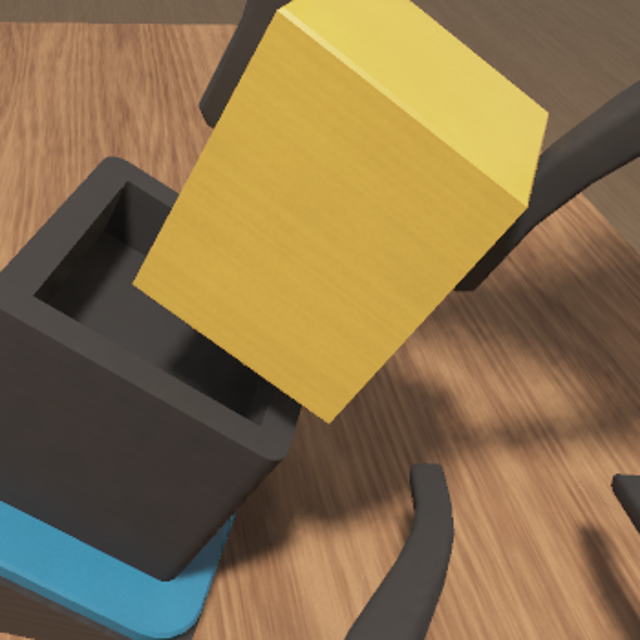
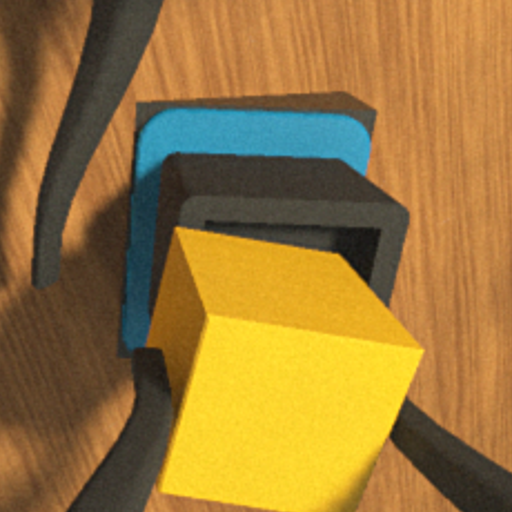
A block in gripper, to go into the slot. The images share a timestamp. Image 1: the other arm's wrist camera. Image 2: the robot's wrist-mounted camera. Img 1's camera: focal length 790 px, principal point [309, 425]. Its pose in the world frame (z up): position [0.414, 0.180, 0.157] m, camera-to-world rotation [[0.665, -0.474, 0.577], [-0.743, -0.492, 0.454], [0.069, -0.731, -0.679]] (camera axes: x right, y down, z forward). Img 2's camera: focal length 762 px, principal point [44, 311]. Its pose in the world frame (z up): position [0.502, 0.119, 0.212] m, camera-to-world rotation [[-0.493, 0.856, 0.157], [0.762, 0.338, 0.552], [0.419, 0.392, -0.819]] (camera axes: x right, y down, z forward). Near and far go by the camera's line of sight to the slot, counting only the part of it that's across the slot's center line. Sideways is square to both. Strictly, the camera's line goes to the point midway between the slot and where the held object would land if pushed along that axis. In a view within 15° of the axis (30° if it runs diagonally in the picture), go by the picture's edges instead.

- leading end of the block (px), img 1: [270, 301]
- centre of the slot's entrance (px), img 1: [189, 294]
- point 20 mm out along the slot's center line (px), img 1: [233, 221]
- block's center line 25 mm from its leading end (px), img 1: [338, 206]
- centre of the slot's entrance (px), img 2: [279, 304]
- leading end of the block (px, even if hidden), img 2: [234, 314]
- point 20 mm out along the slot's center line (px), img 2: [298, 337]
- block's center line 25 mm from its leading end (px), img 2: [254, 359]
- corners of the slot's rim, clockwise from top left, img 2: [204, 220], [382, 227], [347, 381], [185, 373]
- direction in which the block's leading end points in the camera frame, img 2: [0.04, -0.42, 0.91]
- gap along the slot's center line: 10 mm
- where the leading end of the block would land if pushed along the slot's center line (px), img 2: [228, 299]
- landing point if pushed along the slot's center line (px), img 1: [248, 333]
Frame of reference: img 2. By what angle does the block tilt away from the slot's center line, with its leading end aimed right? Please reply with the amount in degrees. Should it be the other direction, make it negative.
0.0
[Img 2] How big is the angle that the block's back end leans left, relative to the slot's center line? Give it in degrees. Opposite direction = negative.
0.0
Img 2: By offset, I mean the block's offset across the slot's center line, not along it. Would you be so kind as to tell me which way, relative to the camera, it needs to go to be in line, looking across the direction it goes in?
Away from the camera
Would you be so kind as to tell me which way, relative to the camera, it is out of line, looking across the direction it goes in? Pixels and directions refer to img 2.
Toward the camera
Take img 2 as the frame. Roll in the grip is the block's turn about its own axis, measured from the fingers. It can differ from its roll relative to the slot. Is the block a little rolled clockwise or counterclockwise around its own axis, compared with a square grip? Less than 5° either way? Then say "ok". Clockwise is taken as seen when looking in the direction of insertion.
clockwise
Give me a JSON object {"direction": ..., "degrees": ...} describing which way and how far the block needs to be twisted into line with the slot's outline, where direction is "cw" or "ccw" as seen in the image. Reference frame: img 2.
{"direction": "ccw", "degrees": 7.5}
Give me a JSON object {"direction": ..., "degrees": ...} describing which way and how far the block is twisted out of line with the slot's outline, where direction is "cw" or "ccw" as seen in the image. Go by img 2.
{"direction": "cw", "degrees": 7.5}
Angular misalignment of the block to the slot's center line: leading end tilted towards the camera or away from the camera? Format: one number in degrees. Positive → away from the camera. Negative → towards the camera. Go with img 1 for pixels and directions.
0.0
